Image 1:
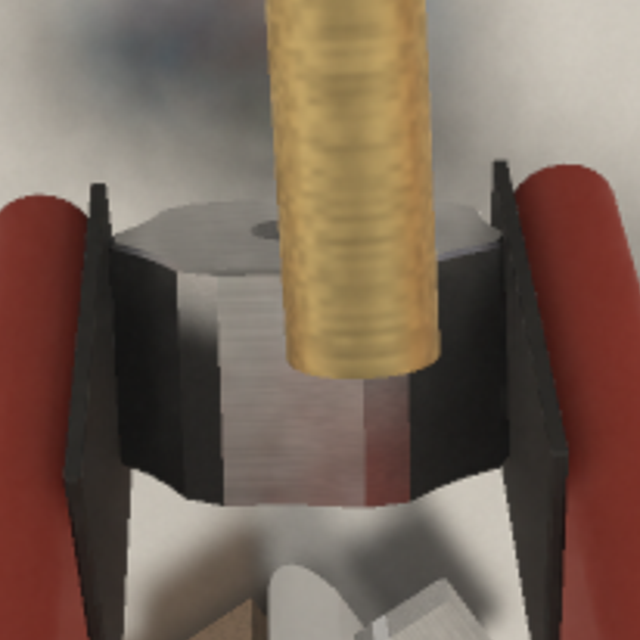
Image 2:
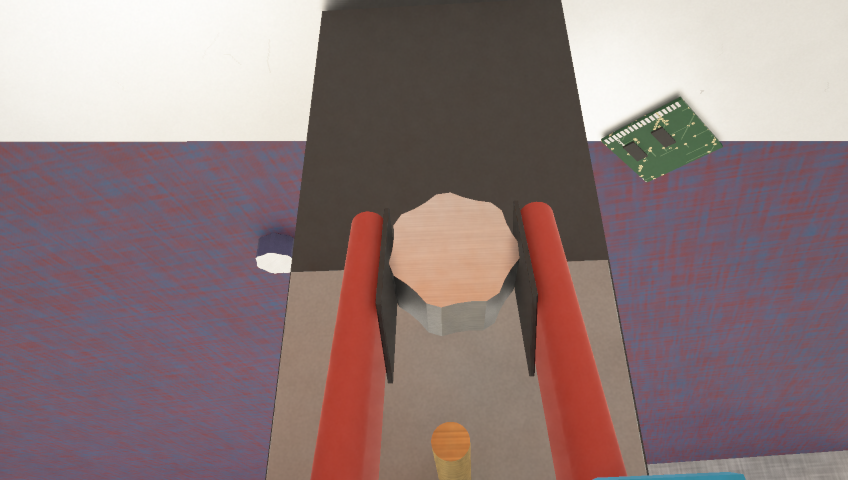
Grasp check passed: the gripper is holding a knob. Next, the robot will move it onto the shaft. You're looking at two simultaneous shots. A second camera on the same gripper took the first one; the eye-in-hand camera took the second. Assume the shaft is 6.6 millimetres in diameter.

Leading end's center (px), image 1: (308, 229)
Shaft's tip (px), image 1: (363, 355)
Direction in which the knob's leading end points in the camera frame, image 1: [-0.03, -0.97, -0.22]
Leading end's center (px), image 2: (453, 281)
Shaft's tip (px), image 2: (450, 441)
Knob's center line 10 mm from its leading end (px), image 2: (453, 256)
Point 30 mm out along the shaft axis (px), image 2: (442, 378)
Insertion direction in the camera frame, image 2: [0.06, 0.54, 0.84]
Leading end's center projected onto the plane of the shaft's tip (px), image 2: (453, 284)
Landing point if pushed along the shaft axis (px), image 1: (307, 202)
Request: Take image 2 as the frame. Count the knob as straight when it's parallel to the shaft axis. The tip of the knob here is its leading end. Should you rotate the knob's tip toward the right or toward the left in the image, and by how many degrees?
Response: Toward the right, 2°
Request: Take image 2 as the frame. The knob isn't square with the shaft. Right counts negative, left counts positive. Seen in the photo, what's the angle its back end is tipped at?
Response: -2°
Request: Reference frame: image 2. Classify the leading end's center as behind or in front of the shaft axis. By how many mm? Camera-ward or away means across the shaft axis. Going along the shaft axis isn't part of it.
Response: 29.8 mm behind
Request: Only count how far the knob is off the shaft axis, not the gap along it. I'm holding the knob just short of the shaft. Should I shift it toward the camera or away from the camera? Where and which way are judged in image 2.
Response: I should shift it toward the camera.
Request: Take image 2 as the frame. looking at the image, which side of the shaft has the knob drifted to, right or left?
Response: right
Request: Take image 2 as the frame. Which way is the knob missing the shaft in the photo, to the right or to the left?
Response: It's missing it to the right.
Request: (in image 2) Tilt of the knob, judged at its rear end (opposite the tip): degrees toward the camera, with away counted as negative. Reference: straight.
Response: 2°
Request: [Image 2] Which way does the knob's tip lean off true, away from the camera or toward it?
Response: Away
